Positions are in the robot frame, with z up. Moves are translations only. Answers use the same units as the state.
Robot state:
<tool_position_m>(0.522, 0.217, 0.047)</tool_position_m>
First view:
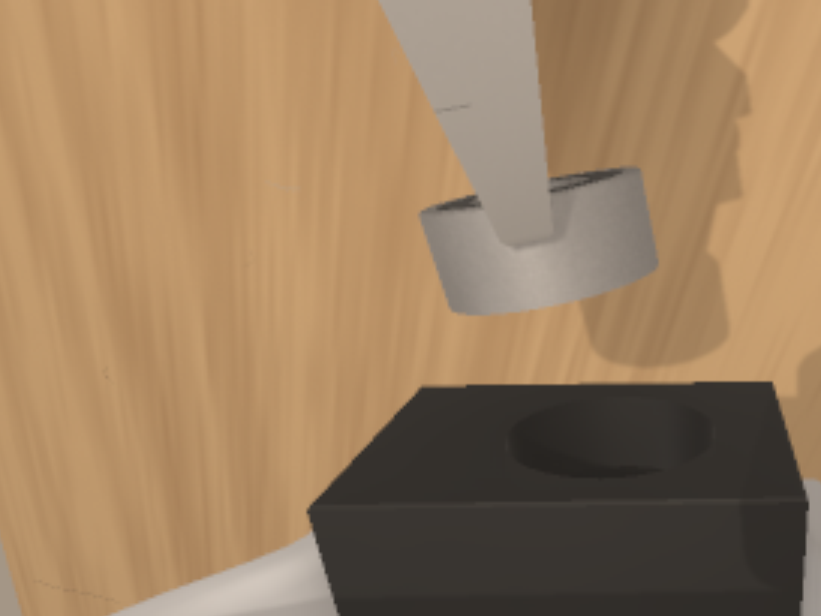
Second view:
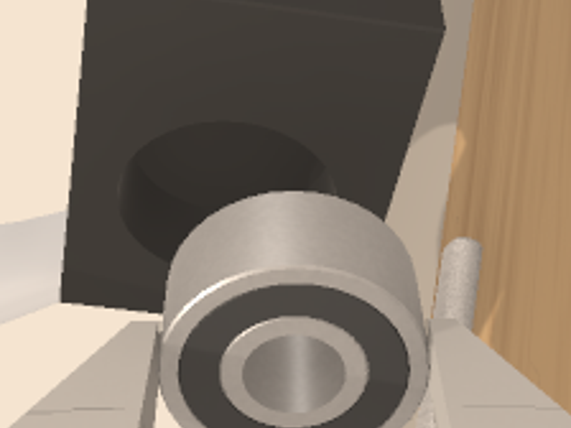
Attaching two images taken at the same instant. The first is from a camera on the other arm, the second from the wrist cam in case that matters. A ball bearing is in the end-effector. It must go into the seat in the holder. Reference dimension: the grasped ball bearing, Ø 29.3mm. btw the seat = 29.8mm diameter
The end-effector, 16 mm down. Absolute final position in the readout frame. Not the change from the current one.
(0.522, 0.217, 0.031)
